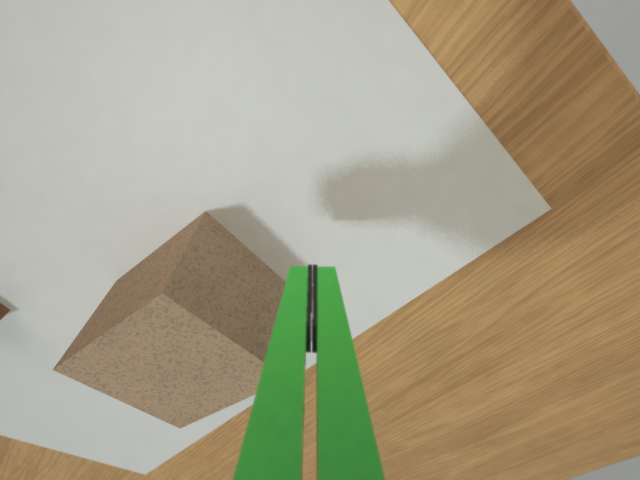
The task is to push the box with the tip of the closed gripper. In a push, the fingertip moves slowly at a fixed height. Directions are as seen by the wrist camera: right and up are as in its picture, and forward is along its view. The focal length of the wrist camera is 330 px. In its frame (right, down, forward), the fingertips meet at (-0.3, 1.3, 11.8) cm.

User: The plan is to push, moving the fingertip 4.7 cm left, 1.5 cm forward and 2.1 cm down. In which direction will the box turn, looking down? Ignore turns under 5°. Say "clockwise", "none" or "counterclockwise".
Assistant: counterclockwise
